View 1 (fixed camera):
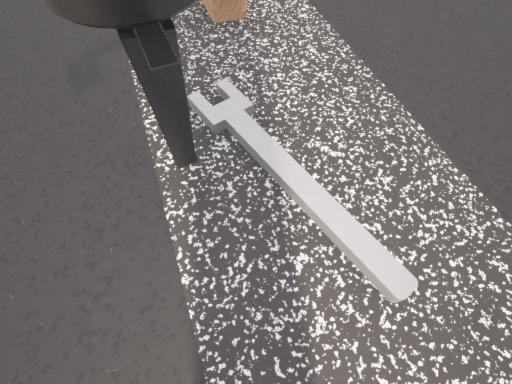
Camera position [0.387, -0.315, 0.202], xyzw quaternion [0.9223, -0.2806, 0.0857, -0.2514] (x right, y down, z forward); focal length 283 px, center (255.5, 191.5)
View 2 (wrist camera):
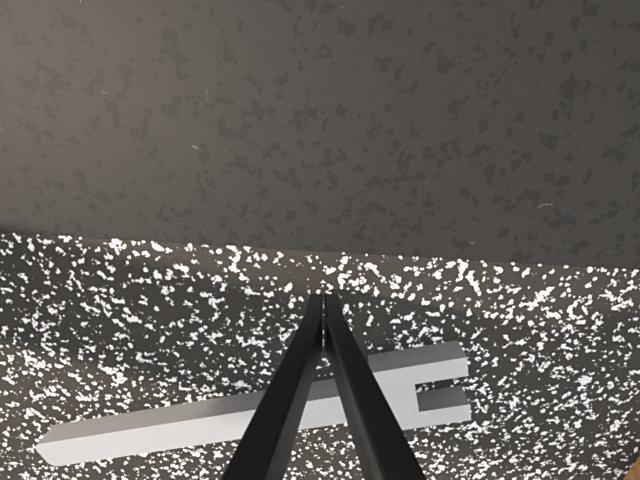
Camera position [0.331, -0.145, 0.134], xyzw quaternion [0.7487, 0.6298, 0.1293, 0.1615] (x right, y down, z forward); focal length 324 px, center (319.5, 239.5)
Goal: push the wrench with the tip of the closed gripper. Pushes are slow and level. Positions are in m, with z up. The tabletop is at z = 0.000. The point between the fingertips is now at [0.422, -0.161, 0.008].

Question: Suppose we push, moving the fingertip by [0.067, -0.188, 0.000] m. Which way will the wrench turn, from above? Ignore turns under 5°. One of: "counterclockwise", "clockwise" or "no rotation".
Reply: no rotation

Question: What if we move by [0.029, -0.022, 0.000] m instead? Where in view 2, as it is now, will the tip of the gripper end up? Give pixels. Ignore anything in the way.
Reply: [290, 362]

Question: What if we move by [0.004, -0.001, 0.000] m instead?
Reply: [322, 317]

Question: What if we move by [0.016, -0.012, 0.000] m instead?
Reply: [305, 339]
